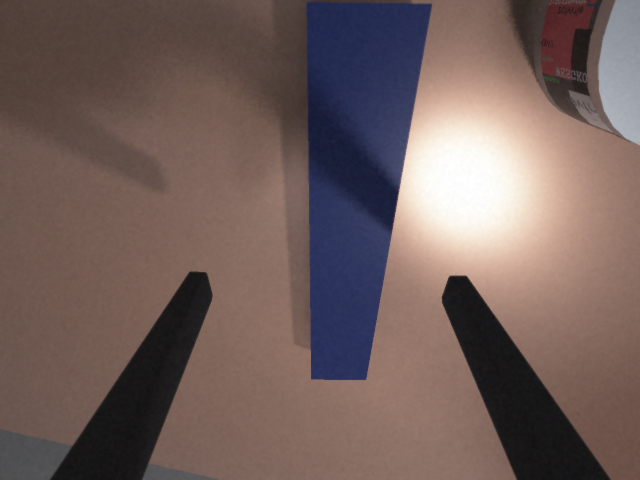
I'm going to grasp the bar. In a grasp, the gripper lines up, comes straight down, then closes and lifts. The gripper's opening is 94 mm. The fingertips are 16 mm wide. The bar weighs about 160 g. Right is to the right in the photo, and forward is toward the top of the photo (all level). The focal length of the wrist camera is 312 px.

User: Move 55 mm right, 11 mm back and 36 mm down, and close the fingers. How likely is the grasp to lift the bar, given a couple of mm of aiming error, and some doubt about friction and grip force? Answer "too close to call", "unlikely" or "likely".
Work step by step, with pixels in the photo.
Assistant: Open fingertips: [341, 252] and [523, 254]
Their height above the table: 14 mm
Way in: a finger hits the bar at [333, 253].
Answer: unlikely

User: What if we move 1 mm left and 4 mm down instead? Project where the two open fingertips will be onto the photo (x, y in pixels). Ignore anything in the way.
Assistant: [209, 277] and [440, 280]

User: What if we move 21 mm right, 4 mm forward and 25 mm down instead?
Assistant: [269, 239] and [476, 242]

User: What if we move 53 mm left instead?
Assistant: [78, 283] and [313, 287]

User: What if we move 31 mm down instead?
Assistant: [228, 238] and [424, 241]

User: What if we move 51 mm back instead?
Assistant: [231, 358] and [421, 361]

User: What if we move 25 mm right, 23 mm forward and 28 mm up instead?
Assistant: [254, 293] and [584, 298]

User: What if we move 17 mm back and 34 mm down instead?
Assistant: [235, 263] and [416, 265]
